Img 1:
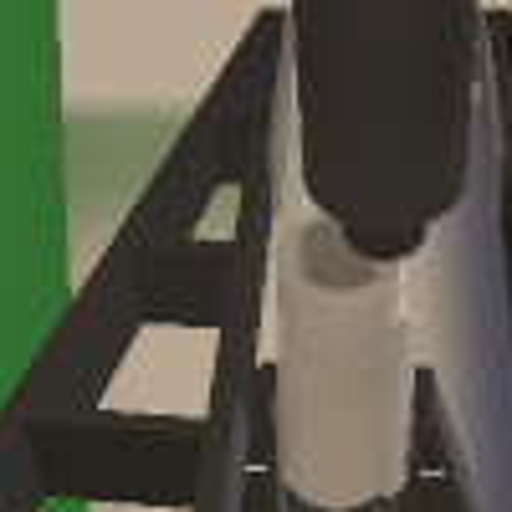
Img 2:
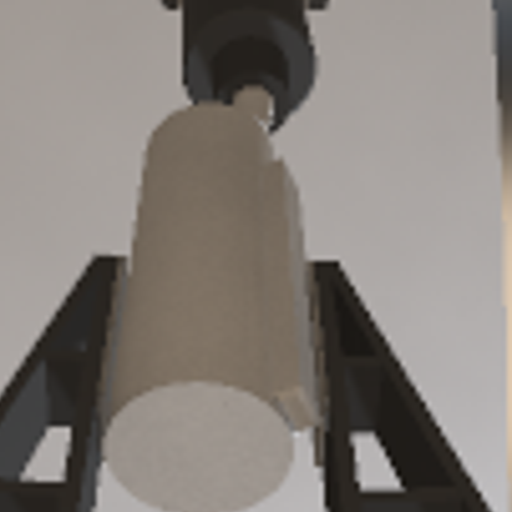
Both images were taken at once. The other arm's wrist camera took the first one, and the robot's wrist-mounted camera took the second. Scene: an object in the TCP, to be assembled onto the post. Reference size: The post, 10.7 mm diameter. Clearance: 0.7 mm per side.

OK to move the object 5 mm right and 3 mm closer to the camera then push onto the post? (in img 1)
No. Tilt the object's rear end 2.0 degrees right, pivoting on its leading end. Then make that move, and guide it straight on.
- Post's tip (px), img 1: [385, 263]
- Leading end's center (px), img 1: [340, 253]
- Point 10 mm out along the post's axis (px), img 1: [385, 310]
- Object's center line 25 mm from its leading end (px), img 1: [338, 366]
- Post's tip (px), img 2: [255, 130]
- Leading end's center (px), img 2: [210, 159]
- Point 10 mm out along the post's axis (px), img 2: [260, 171]
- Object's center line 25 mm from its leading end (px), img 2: [205, 271]
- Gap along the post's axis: 2 mm
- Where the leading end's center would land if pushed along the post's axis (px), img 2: [209, 151]
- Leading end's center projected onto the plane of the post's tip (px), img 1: [339, 244]

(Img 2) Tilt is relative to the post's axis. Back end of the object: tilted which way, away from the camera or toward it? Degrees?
Toward the camera, 2.0°

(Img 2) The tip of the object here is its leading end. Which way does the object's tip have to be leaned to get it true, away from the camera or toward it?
Toward
